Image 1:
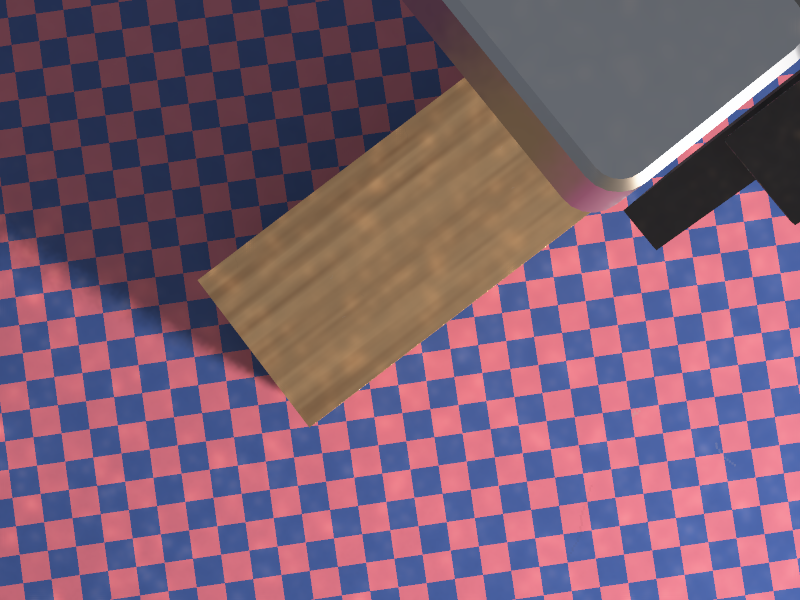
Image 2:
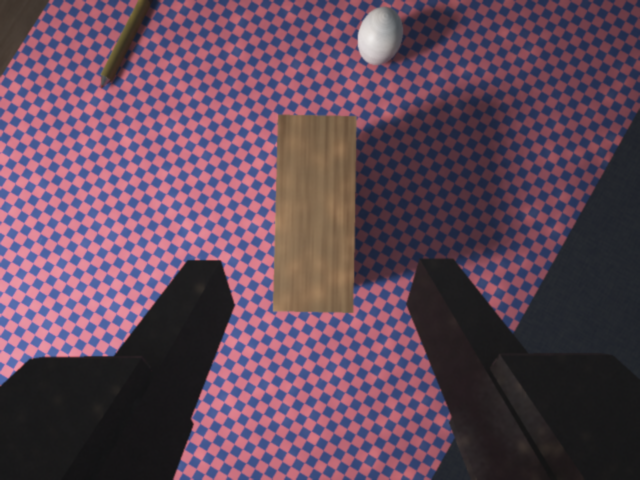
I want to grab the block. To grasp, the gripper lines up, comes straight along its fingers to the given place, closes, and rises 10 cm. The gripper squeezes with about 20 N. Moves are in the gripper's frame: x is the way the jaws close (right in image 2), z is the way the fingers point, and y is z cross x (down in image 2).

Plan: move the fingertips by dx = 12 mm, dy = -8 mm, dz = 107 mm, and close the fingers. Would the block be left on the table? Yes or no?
Yes

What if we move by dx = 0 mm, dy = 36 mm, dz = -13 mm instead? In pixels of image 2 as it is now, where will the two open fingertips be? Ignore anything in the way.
[239, 370] and [402, 369]

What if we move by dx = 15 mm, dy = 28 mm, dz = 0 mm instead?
[278, 330] and [431, 329]

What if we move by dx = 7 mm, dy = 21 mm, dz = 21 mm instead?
[267, 283] and [402, 283]

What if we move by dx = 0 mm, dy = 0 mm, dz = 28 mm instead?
[249, 239] and [390, 238]
